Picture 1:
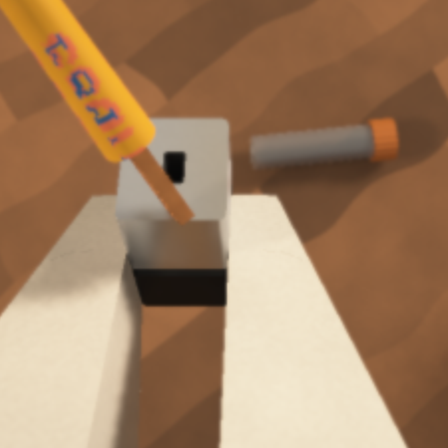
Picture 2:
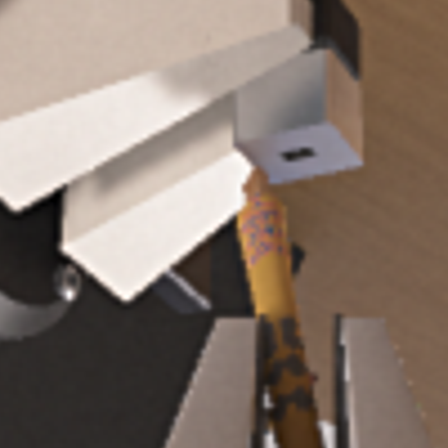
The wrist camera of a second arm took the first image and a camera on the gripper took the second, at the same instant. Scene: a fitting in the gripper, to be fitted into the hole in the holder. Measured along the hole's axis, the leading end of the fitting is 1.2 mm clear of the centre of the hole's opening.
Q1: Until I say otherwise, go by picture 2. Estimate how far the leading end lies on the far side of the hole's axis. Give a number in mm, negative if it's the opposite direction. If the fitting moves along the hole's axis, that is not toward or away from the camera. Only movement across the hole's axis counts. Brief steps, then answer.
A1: Picture 2: leading end at x=254, y=177, hole at x=298, y=154
Picture 1: leading end at x=182, y=214, hole at x=173, y=167
Let g be the gap along the axis, d the offset away from picture 2's camera, and s the offset to the right in picture 2
s ≈ -5.8 mm
In picture 2 it looks 3.0 mm out along the axis: 0.87 g + 0.5 d + 0.01 s = 3.0
In picture 1 it looks 0.1 mm across the axis (right is positive): 0.82 d + 0.57 s = 0.1
Solving: g = 1.1 mm, d = 4.2 mm
So: +4.2

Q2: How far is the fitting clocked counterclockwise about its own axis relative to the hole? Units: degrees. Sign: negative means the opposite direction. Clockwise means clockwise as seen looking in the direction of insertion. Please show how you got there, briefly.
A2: Across its leading end, its midline runs from x=248, y=174 to x=260, y=180
Matched to the hole, that would run from x=251, y=172 to x=257, y=182
So it's rolled about 35° counterclockwise
So: +35

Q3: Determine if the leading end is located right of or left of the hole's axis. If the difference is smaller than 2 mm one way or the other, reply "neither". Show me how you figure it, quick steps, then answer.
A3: Leading end at x=254, y=177, hole at x=298, y=154
Gap along the axis ≈ 1.2 mm
Pushed straight in, it lands at x=254, y=169
Its miss has a component of 44.1 px left
Scale that way ≈ 7.54 px/mm
Offset = 44.1 / 7.54 = 5.8 mm
So: Left

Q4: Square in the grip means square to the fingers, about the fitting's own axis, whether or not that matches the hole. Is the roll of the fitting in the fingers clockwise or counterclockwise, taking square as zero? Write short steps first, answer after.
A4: Across its leading end, its midline runs from x=248, y=174 to x=260, y=180
Square in the fingers, that would run from x=247, y=177 to x=260, y=177
So it's rolled about 30° clockwise
So: Clockwise

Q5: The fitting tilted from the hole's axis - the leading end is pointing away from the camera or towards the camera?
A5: Away

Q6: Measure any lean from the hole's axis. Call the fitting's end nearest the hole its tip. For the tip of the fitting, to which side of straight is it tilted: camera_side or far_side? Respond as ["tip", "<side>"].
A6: ["tip", "far_side"]

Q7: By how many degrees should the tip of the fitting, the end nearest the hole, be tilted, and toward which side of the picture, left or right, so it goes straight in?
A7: 5° to the right
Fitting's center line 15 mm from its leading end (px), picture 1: x=104, y=105
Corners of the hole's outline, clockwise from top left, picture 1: x=164, y=152, x=185, y=152, x=183, y=182, x=162, y=182
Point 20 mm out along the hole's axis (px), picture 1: x=153, y=40
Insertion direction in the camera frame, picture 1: [0.00, 0.52, 0.85]
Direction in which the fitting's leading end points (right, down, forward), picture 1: [0.45, 0.70, 0.56]
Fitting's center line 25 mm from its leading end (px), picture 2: x=271, y=277
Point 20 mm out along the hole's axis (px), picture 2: x=298, y=292
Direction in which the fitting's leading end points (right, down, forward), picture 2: [-0.11, -0.43, 0.89]
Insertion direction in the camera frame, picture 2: [0.00, -0.85, 0.53]
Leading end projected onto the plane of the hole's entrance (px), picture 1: x=183, y=220
